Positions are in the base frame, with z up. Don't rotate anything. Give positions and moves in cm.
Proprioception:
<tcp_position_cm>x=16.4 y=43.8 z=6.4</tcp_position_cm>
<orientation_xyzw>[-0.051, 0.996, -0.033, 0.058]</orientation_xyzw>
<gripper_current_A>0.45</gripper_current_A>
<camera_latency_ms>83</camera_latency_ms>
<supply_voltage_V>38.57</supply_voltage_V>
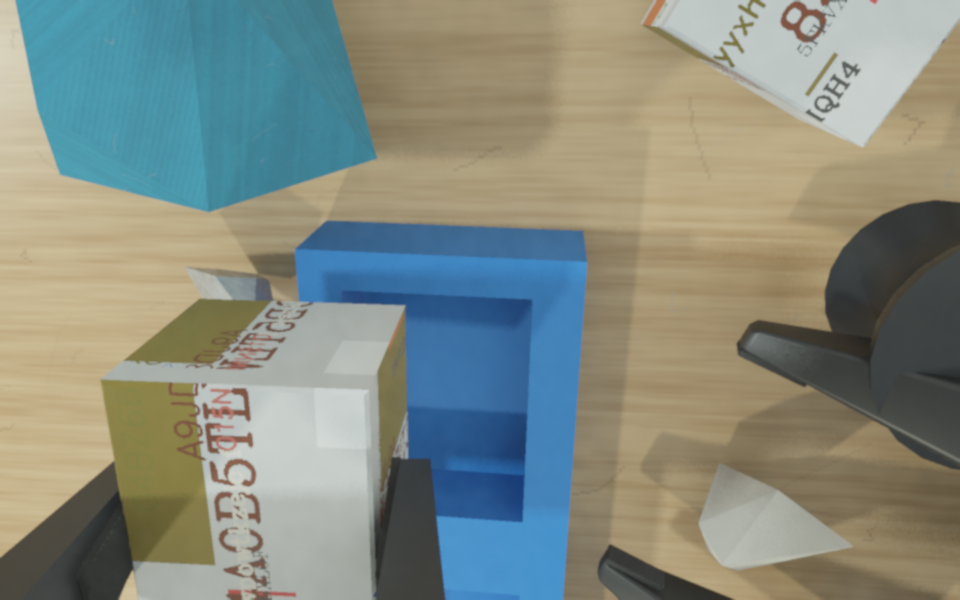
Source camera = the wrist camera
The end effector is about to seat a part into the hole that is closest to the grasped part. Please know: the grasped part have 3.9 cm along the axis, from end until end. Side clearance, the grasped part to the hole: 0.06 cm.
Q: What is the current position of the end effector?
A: x=16.4 y=43.8 z=6.4

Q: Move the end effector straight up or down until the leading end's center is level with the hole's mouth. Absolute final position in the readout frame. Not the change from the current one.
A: x=16.4 y=43.8 z=4.6

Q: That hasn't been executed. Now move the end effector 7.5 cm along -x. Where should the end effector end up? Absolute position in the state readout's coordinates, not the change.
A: x=8.9 y=43.8 z=6.4
